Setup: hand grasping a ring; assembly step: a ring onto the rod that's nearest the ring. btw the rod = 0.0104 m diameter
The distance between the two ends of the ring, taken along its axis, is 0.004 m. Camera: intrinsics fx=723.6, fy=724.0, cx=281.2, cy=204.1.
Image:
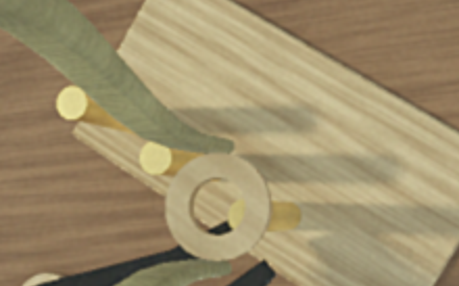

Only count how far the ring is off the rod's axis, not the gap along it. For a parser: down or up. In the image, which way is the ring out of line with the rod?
up
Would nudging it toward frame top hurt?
Yes
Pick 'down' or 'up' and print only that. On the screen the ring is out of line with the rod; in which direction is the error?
up
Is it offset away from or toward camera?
Toward
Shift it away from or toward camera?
Away
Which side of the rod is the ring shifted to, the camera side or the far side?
The camera side, 2 mm.
